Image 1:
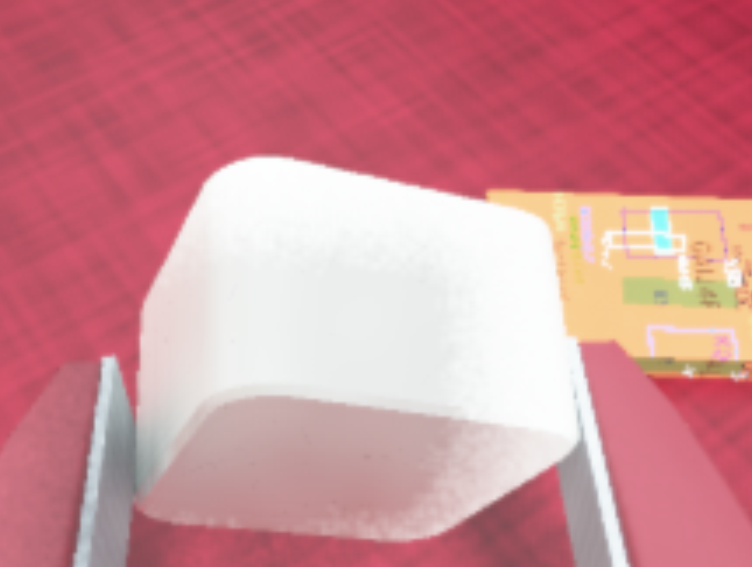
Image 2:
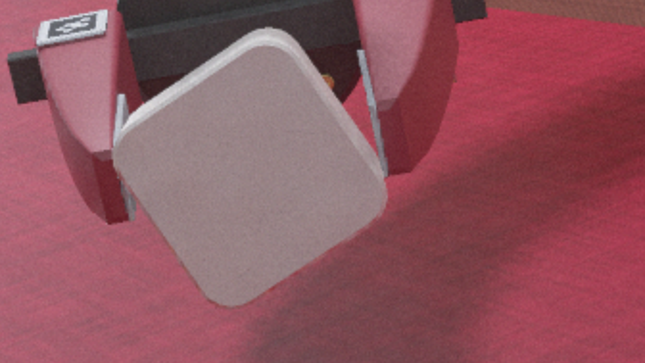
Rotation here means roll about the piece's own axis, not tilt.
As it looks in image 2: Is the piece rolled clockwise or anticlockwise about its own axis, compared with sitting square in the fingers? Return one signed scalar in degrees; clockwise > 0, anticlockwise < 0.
-24
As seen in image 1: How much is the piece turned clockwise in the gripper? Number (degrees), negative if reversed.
24
